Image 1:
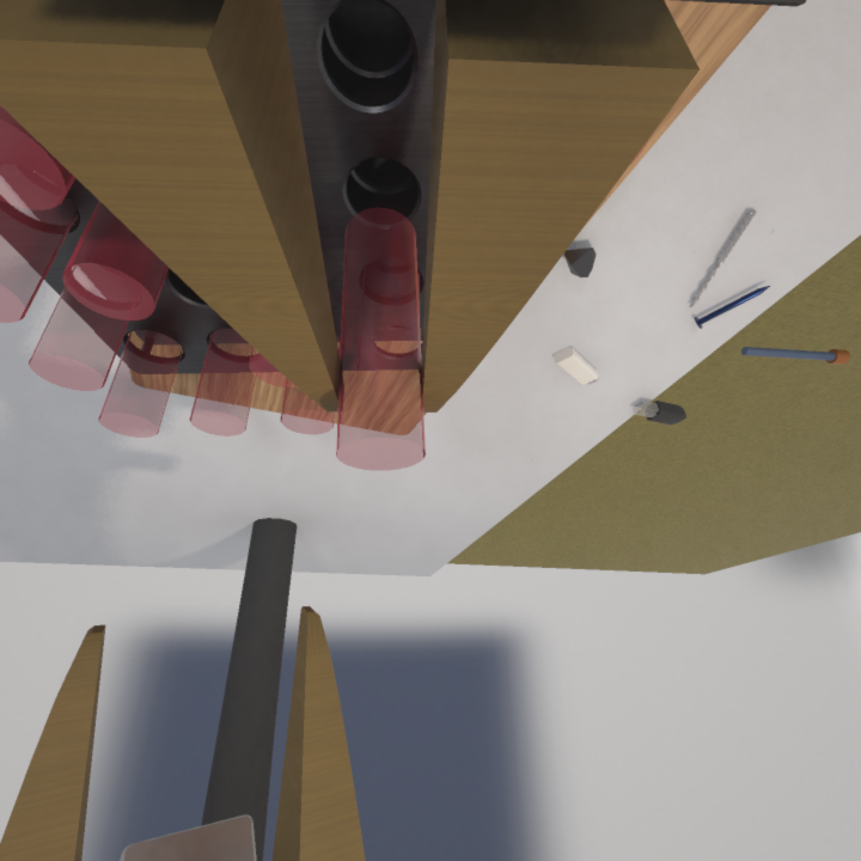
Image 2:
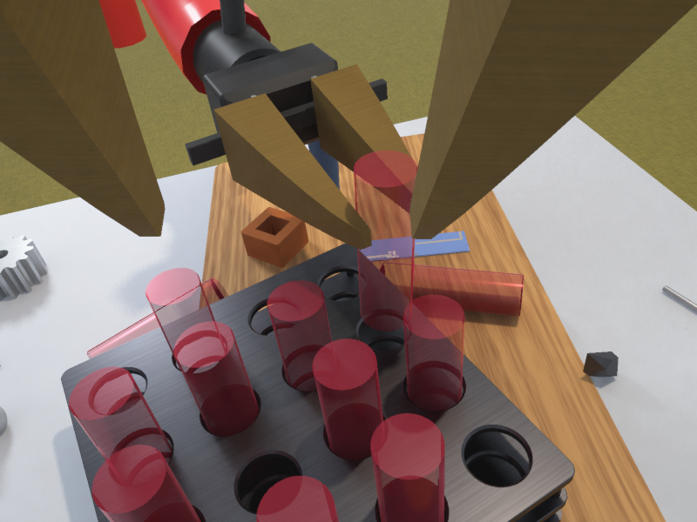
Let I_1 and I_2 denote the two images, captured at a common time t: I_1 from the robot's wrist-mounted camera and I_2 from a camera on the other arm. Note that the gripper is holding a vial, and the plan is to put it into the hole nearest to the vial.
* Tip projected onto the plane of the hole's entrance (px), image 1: [382, 205]
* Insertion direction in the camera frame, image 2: [0.10, 0.75, 0.66]
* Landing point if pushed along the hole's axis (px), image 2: [387, 334]
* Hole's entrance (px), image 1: [382, 195]
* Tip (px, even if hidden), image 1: [380, 235]
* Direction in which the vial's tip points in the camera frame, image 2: [0.05, 0.72, 0.69]

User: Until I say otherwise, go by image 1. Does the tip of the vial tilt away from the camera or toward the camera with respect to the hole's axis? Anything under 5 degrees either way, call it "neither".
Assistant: neither

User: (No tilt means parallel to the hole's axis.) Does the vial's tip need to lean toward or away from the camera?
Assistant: It needs to lean away from the camera.

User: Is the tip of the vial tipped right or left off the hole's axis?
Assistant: Left

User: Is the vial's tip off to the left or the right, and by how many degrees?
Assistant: The left, 2°
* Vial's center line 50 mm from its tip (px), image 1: [381, 351]
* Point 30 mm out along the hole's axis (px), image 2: [380, 287]
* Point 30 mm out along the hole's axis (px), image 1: [379, 252]
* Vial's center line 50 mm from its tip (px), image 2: [385, 235]

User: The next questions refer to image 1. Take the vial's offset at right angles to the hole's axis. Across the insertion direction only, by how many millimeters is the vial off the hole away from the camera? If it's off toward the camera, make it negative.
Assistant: +4.3 mm
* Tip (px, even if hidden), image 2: [386, 312]
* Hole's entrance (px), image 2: [384, 329]

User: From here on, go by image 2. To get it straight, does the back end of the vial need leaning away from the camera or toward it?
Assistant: Away from the camera
